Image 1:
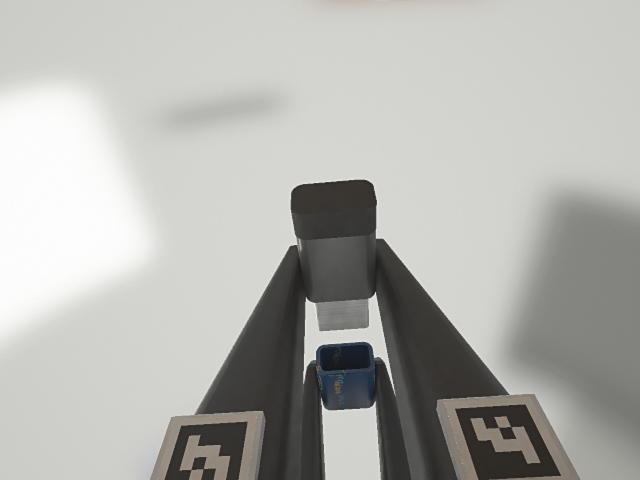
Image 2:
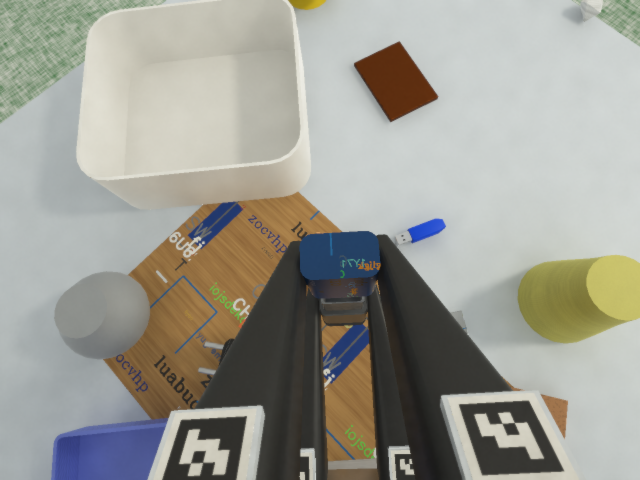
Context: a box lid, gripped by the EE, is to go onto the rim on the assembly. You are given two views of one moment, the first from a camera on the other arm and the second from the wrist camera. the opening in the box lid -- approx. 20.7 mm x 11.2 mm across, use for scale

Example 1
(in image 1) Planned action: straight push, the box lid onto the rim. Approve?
Yes. It's lined up and straight, so guide it straight on.
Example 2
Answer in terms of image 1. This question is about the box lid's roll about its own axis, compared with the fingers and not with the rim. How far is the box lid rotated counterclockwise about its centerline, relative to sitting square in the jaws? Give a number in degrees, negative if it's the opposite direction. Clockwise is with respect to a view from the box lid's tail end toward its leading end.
-1
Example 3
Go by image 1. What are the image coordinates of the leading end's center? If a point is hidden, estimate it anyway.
[344, 357]
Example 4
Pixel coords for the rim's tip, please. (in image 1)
[342, 319]
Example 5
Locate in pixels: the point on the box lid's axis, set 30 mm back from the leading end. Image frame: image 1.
[348, 393]
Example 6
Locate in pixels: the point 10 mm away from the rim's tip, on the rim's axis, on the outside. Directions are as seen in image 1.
[343, 335]
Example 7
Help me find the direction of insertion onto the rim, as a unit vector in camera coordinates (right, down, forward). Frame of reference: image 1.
[-0.09, -0.74, -0.66]
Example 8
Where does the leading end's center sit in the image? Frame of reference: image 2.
[341, 278]
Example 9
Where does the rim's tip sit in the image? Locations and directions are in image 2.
[342, 292]
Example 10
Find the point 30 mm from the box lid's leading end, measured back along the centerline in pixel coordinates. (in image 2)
[339, 255]
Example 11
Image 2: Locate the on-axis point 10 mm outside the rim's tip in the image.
[341, 287]
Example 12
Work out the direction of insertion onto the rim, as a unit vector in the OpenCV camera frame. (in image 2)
[0.07, 0.33, 0.94]
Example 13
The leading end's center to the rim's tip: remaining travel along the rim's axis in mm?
25.8 mm
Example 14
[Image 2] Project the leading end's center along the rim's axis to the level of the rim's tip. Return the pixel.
[343, 292]
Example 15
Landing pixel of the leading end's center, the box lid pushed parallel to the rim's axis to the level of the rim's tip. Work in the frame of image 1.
[341, 319]
